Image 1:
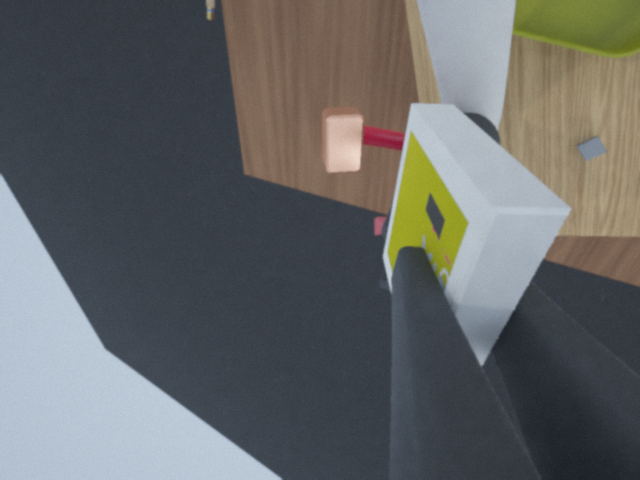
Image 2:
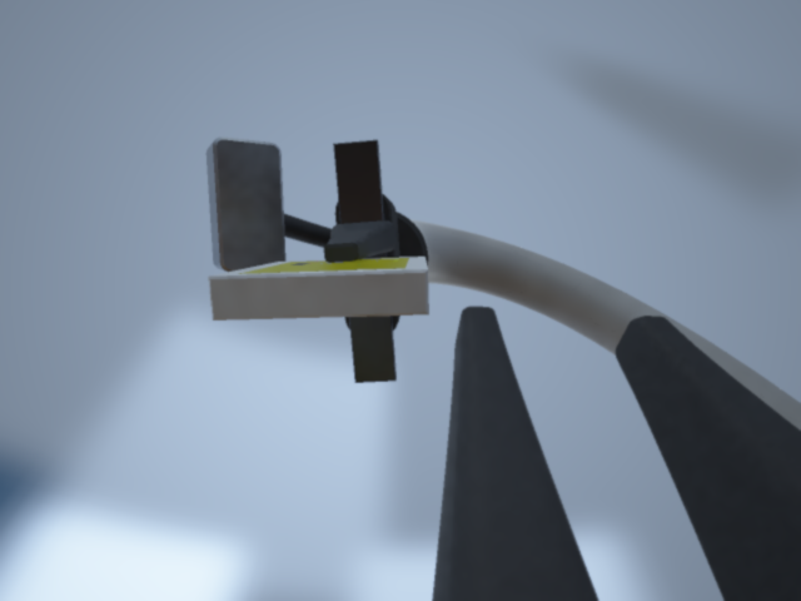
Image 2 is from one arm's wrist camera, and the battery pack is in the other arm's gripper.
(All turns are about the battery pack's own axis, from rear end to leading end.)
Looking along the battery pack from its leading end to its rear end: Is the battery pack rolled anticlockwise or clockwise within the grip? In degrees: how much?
2° clockwise

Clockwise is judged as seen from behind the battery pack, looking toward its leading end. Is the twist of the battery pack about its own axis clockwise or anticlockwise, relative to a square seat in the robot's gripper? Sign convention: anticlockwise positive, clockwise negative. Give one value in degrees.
2

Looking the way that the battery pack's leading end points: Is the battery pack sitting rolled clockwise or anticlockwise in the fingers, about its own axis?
anticlockwise

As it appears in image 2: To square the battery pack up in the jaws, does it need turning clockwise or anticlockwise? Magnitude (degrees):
2° anticlockwise
